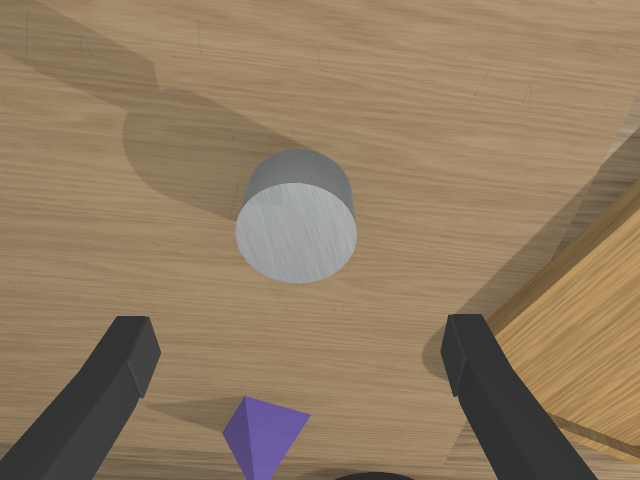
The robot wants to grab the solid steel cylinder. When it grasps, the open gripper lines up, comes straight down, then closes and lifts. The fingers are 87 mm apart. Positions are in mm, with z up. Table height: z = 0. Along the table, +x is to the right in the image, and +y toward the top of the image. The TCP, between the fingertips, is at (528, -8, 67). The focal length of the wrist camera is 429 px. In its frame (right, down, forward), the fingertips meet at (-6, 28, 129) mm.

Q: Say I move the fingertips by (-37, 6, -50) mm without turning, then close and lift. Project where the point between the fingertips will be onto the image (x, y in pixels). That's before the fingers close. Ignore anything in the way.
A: (209, 227)

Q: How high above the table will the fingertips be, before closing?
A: 17 mm

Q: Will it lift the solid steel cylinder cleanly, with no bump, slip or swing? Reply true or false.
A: false

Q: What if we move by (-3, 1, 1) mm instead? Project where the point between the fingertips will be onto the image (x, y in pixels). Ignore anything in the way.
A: (287, 334)

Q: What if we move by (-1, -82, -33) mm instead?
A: (305, 402)

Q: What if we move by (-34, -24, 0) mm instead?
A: (200, 384)
